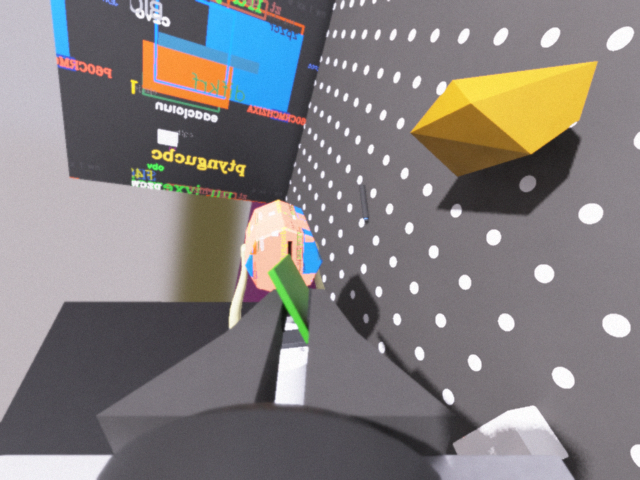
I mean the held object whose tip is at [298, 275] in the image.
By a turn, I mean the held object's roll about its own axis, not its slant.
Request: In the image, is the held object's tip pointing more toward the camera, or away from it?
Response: away

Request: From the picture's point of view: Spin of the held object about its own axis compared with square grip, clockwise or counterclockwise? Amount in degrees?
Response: counterclockwise, 29 degrees

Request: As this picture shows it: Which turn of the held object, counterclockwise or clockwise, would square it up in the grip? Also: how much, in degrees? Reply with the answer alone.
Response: clockwise, 29 degrees

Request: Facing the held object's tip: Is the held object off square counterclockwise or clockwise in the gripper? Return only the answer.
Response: clockwise
